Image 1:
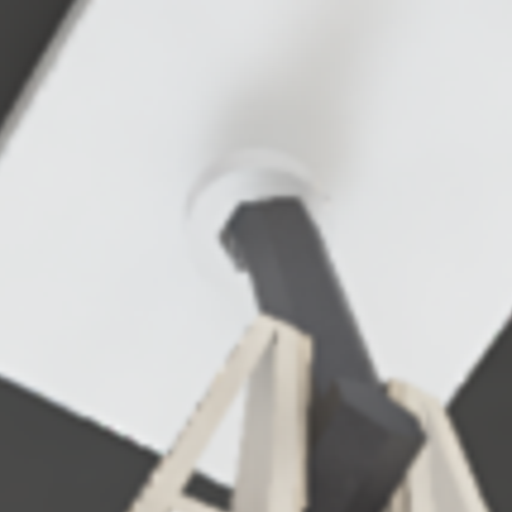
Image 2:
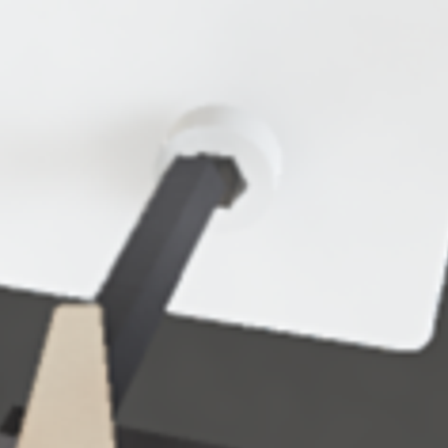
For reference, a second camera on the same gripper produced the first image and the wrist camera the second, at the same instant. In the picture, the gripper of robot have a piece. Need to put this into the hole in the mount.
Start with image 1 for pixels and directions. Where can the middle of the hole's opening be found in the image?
[259, 237]
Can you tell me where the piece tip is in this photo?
[278, 229]
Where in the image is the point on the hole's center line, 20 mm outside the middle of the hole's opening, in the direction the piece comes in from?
[274, 326]
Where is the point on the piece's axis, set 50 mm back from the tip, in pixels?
[356, 463]
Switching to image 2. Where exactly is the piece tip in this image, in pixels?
[194, 180]
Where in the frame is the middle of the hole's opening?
[213, 181]
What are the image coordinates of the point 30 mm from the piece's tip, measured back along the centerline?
[113, 333]
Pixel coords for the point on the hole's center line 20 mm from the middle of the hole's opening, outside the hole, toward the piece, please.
[178, 279]
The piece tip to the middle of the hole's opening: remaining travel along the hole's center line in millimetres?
2 mm
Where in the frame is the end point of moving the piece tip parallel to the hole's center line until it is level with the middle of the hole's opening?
[196, 173]
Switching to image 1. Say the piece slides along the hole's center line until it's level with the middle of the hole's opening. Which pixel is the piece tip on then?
[277, 223]
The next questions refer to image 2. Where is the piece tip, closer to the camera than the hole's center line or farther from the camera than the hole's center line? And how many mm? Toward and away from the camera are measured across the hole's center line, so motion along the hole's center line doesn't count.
0 mm
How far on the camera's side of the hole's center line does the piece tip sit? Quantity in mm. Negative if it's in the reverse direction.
0
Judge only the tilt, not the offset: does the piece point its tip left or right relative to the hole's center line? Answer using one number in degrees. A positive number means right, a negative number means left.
+4
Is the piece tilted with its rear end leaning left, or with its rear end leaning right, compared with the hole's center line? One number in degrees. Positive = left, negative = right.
+4
